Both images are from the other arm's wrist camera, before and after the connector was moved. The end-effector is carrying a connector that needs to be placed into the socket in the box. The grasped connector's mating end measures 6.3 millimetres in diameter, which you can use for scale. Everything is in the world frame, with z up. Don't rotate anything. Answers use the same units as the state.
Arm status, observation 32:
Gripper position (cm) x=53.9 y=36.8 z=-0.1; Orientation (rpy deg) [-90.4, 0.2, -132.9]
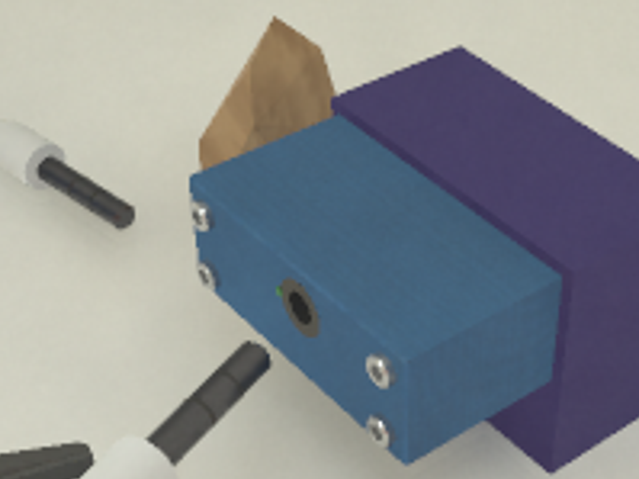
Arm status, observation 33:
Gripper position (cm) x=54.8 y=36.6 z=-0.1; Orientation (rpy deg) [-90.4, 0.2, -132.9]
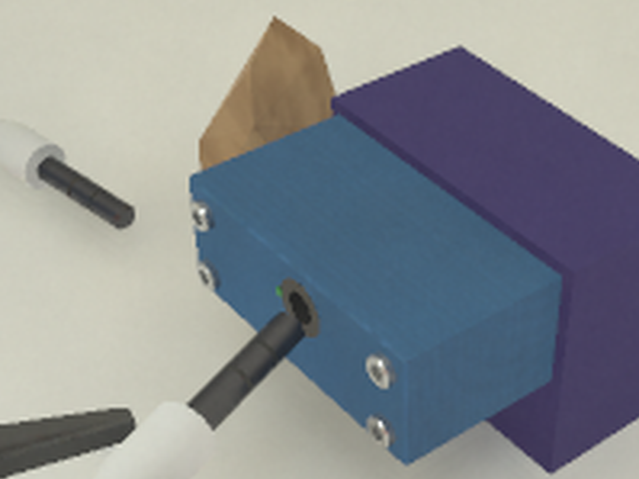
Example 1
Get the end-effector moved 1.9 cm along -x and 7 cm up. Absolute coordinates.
x=52.9 y=36.6 z=6.9
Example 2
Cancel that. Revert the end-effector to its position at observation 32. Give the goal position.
x=53.9 y=36.8 z=-0.1
